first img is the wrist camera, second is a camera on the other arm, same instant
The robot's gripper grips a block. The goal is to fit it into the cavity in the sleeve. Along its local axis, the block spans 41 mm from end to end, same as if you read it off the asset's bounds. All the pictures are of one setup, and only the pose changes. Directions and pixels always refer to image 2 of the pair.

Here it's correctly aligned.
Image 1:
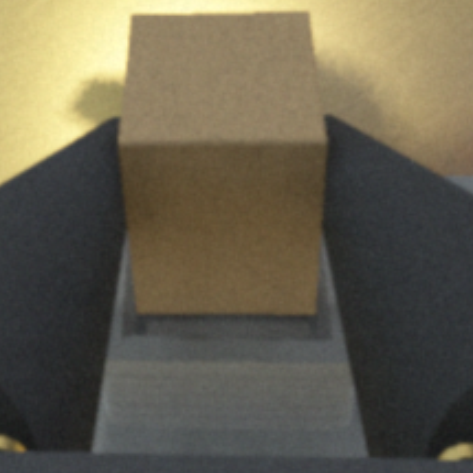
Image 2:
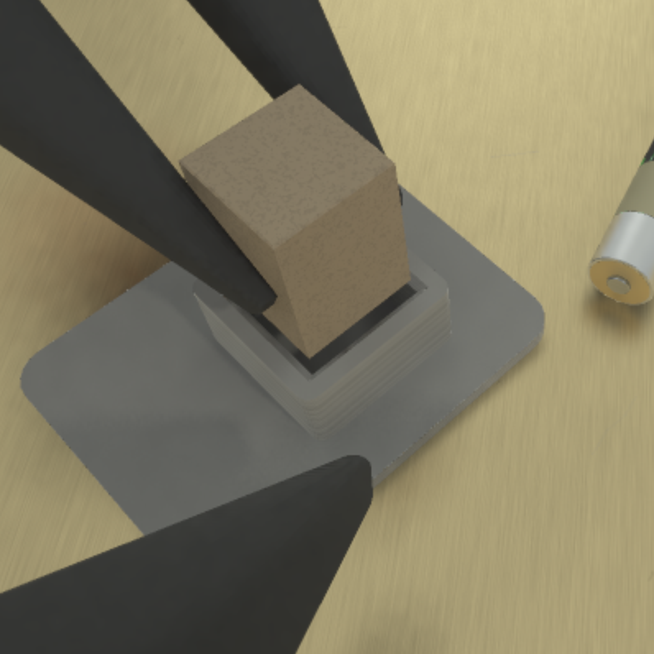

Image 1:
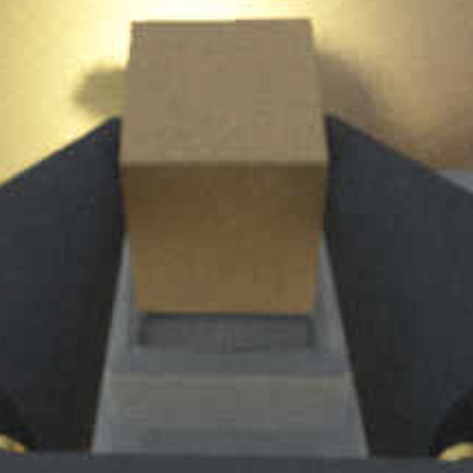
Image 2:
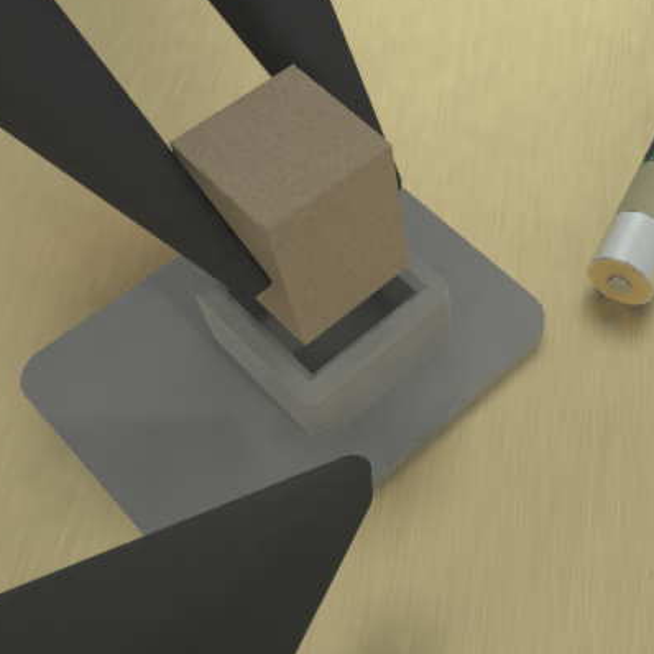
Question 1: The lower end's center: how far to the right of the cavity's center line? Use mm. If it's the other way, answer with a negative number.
+0.1

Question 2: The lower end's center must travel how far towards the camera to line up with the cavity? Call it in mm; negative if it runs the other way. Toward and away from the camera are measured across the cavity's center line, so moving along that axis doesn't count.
+0.1

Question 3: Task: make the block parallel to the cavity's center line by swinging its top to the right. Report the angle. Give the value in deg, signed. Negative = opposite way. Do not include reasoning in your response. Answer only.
0

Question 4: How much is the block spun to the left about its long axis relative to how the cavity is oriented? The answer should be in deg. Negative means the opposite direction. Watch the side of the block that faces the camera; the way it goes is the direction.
0
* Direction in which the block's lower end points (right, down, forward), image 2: [-0.03, 0.53, 0.85]

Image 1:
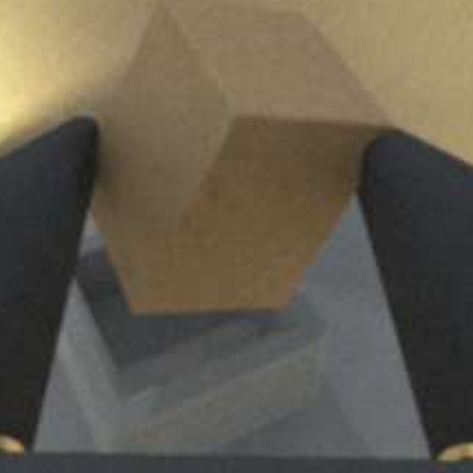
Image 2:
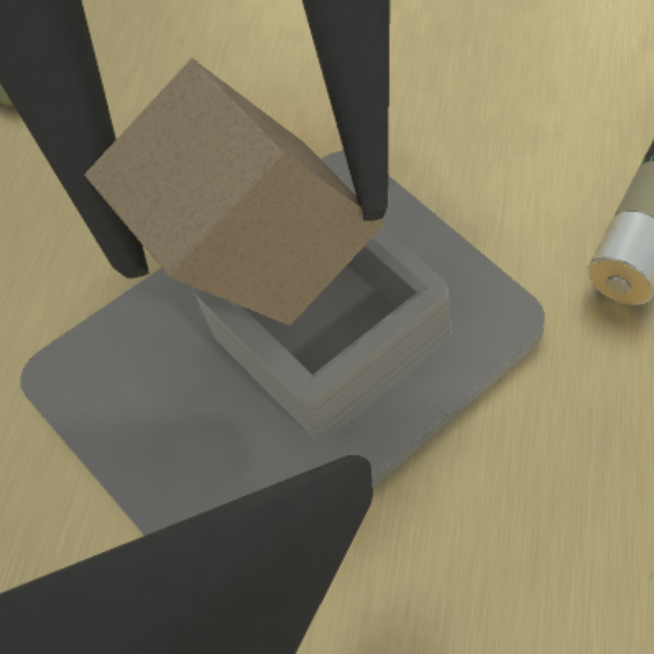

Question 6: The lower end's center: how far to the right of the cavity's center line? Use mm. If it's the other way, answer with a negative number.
-1.7

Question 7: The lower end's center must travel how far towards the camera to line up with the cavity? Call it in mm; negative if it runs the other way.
+3.4

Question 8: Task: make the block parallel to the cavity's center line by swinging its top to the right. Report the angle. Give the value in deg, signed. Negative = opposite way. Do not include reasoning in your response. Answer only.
+24

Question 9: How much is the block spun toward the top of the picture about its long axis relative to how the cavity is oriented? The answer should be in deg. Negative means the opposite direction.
-4
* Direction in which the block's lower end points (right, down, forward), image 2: [0.28, 0.22, 0.93]

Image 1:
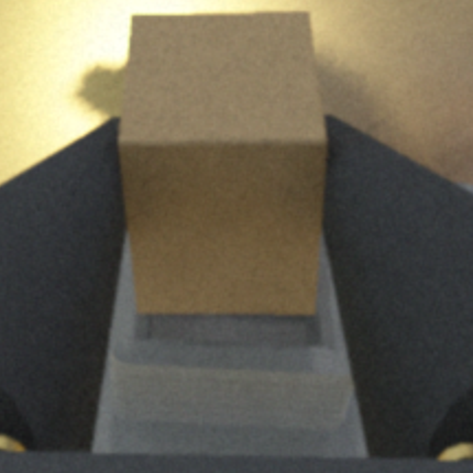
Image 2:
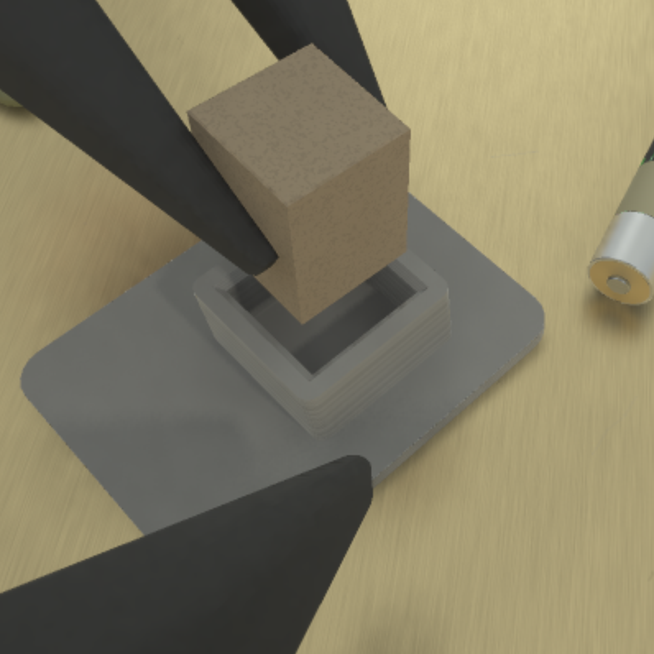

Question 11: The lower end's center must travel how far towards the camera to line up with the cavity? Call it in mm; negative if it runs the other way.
+4.0

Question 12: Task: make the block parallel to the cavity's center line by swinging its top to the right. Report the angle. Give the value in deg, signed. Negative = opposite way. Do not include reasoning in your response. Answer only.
-5

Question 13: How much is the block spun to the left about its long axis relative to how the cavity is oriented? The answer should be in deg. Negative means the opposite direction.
0
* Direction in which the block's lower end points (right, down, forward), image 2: [-0.13, 0.53, 0.84]
